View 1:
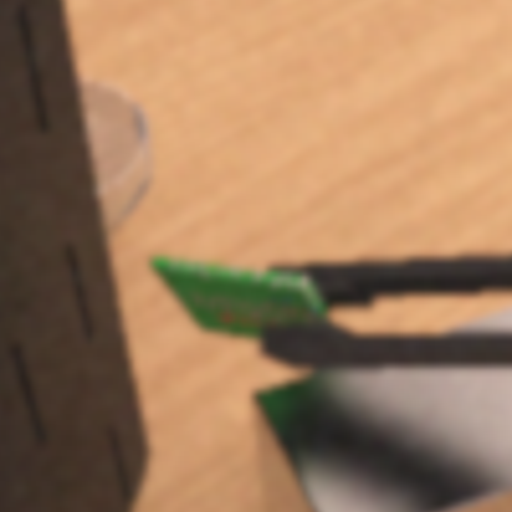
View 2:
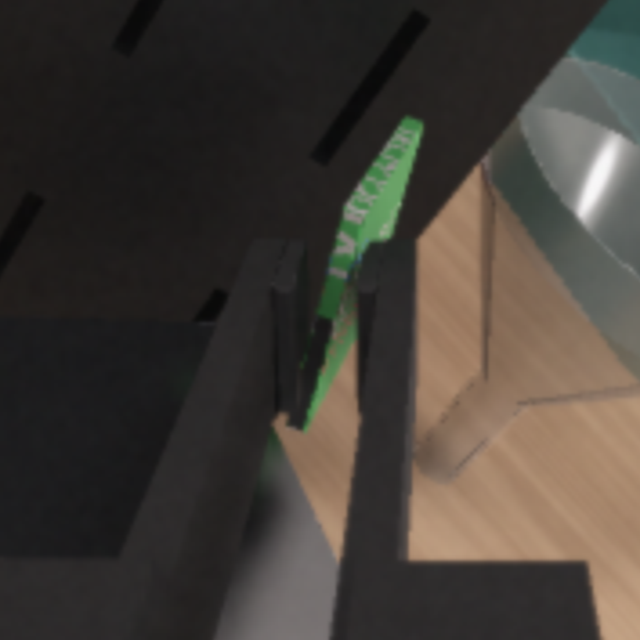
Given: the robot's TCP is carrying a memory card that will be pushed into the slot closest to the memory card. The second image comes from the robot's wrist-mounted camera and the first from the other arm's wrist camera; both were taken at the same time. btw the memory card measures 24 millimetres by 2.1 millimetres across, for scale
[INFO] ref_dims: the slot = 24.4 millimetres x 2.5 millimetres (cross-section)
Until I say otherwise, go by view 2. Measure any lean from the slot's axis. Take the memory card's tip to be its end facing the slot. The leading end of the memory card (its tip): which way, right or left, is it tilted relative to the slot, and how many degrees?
Right, 9°

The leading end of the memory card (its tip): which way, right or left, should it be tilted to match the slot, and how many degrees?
Left, 9°

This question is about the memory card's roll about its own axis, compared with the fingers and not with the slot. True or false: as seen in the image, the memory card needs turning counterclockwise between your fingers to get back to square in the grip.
True

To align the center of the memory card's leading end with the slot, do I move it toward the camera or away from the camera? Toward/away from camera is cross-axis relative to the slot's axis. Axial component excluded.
toward

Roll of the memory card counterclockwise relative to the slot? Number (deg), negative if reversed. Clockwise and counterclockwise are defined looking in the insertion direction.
19

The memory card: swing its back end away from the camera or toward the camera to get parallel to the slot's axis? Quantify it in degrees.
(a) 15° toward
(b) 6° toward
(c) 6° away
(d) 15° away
d

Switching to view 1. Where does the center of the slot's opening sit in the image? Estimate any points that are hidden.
(80, 293)

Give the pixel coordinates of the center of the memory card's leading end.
(176, 294)

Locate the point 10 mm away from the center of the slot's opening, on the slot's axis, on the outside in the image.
(130, 299)

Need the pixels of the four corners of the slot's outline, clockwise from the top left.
(71, 238), (93, 336), (88, 345), (66, 247)

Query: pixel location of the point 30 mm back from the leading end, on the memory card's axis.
(317, 317)

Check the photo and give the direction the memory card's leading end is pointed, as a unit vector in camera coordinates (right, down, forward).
[-0.89, -0.14, 0.44]

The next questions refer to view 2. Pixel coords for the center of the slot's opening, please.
(367, 90)

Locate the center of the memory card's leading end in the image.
(387, 216)

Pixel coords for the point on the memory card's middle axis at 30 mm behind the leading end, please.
(328, 316)

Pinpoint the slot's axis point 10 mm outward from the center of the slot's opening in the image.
(360, 135)

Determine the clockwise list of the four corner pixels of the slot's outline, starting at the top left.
(413, 8), (431, 19), (325, 167), (307, 157)

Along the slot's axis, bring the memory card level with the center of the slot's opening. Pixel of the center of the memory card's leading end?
(398, 138)

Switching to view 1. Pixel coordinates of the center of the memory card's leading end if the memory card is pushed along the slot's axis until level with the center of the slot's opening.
(94, 285)

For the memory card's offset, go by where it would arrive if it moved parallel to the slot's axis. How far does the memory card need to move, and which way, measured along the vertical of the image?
1.9 mm toward the bottom
